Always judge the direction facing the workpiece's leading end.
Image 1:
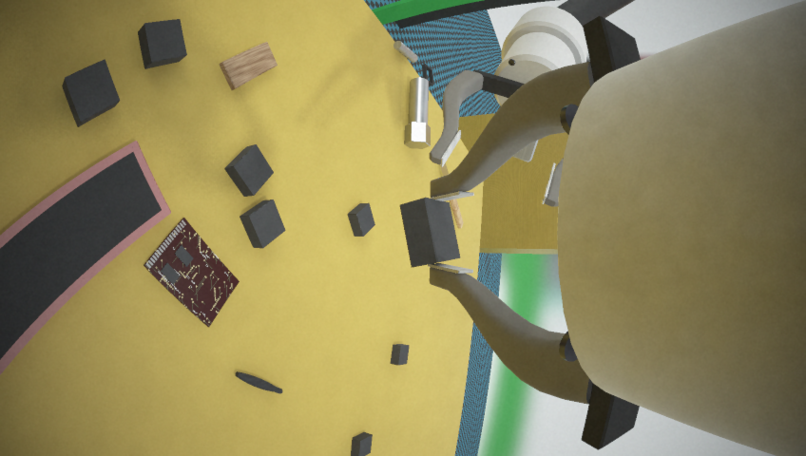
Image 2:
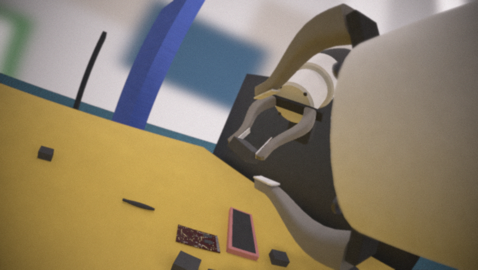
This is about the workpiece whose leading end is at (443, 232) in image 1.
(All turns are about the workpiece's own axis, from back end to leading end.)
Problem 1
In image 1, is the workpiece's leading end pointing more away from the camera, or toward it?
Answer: away

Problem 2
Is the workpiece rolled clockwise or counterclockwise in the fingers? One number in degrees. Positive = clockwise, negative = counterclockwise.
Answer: +12
